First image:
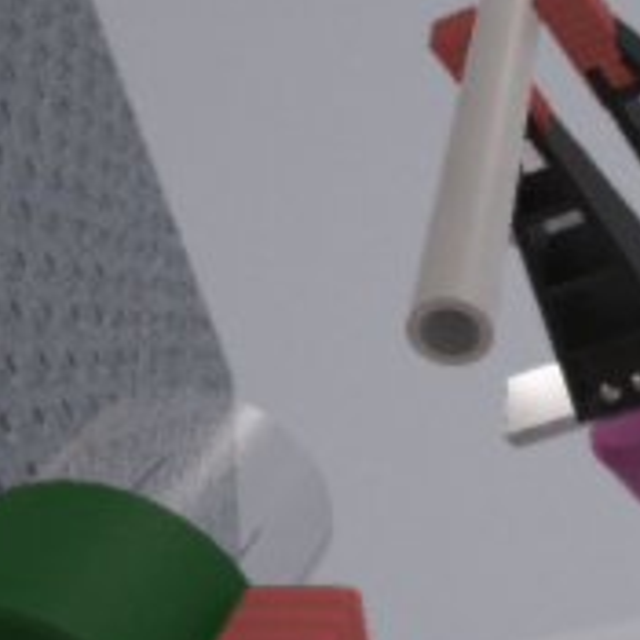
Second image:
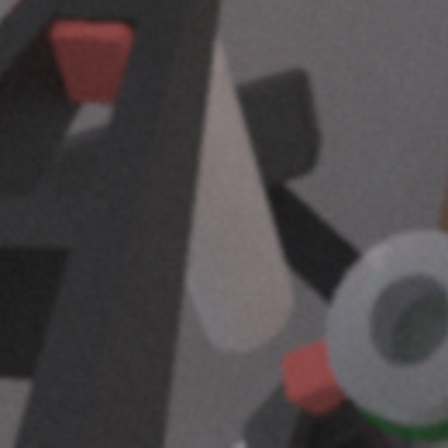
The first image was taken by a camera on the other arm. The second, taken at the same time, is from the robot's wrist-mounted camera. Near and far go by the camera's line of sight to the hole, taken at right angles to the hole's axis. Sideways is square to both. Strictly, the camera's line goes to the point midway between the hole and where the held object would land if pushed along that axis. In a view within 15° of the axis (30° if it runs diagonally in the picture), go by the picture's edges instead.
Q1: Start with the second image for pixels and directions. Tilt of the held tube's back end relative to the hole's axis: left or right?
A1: Right

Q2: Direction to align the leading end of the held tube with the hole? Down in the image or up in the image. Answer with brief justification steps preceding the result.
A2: Leading end at (249, 307), hole at (411, 319)
Gap along the axis ≈ 36.2 mm
Pushed straight in, it lands at (313, 344)
Its miss has a component of 26.0 px down in the image
Scale that way ≈ 7.61 px/mm
Offset = 26.0 / 7.61 = 3.4 mm
So: Up

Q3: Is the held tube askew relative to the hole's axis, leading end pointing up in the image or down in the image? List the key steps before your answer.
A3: Leading end at (249, 307)
30 mm back along its center line: (208, 189)
If it were straight, that would be at (174, 265)
The difference has a component of 80.9 px up in the image
At about 10.16 px/mm, that's 80.9 / 10.16 = 8.0 mm
Its back end leans asin(8.0 / 30) = 15° that way, so its leading end points down in the image
So: Down
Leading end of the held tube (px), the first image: (450, 332)
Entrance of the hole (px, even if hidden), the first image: (207, 499)
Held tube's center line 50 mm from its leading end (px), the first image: (489, 123)
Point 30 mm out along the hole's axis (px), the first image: (319, 364)
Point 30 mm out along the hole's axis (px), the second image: (374, 287)
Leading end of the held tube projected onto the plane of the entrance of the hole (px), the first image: (346, 490)
